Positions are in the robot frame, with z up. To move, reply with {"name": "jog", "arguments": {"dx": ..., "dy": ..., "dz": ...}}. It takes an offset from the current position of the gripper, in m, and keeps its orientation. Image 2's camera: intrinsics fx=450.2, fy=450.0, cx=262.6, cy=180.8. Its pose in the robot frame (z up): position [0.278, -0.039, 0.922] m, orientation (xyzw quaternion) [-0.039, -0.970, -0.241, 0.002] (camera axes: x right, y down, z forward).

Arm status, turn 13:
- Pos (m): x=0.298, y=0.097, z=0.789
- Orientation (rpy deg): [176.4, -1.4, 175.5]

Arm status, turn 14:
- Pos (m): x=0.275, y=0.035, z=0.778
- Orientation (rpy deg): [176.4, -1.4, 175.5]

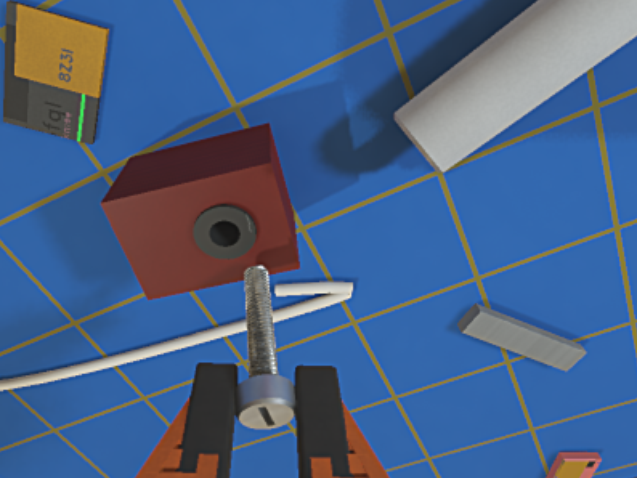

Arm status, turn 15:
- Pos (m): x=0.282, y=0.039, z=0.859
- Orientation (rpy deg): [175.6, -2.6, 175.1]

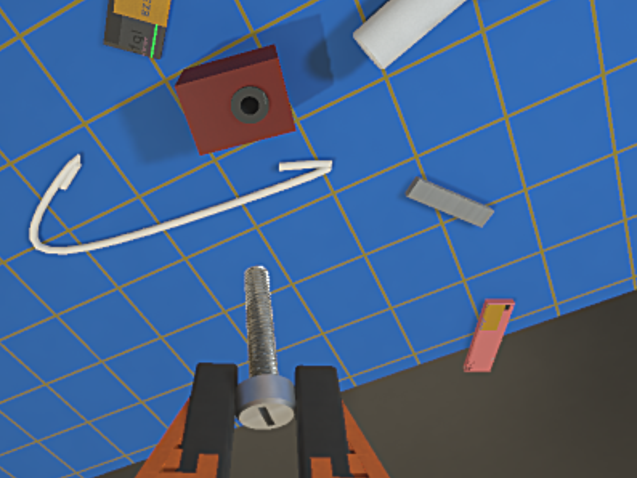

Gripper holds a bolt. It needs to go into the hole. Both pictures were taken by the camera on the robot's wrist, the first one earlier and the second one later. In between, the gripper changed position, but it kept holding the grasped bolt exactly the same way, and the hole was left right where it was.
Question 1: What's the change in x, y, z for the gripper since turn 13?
x=-0.016, y=-0.058, z=0.070
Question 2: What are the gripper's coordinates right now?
x=0.282, y=0.039, z=0.859
